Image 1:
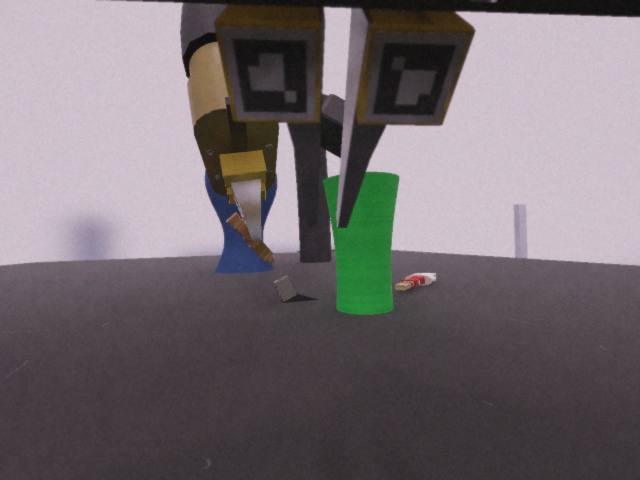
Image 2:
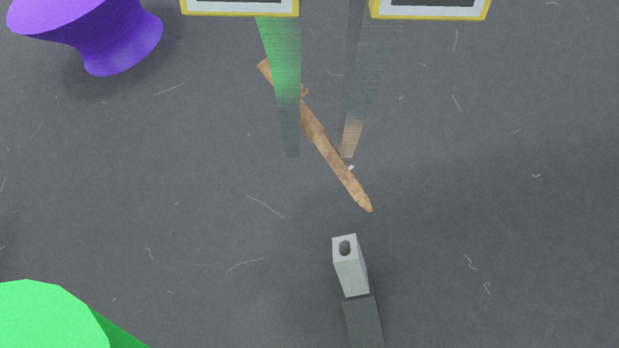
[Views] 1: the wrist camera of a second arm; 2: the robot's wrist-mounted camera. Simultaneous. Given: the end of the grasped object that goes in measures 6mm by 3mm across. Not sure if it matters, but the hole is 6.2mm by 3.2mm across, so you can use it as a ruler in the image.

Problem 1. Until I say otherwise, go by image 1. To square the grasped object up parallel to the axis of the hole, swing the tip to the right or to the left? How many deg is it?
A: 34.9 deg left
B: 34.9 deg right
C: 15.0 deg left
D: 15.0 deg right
C

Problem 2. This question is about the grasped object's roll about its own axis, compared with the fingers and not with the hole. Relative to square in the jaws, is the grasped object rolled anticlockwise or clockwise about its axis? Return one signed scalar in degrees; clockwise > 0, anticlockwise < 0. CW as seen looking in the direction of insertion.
+3.2

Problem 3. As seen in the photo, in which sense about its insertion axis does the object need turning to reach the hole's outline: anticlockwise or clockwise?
clockwise

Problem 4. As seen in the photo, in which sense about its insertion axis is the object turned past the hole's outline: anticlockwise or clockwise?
anticlockwise

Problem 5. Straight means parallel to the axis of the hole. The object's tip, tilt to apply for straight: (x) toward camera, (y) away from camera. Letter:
x

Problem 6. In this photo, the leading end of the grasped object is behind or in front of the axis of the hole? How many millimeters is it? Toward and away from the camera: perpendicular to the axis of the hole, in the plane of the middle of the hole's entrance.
Behind, 10 mm
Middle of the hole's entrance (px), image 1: [280, 279]
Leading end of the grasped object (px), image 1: [273, 262]
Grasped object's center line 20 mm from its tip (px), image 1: [256, 243]
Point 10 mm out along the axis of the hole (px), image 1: [274, 266]
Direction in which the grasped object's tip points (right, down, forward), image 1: [0.52, 0.69, 0.50]
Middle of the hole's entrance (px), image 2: [344, 247]
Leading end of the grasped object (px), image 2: [370, 210]
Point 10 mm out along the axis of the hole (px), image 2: [335, 221]
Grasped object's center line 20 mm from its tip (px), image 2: [326, 147]
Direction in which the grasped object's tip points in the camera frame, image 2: [0.58, 0.80, 0.16]
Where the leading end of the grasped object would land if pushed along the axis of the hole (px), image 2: [379, 243]
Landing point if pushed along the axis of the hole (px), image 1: [280, 276]

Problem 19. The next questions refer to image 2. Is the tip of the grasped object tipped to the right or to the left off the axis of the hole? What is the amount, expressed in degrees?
Right, 17.6 deg
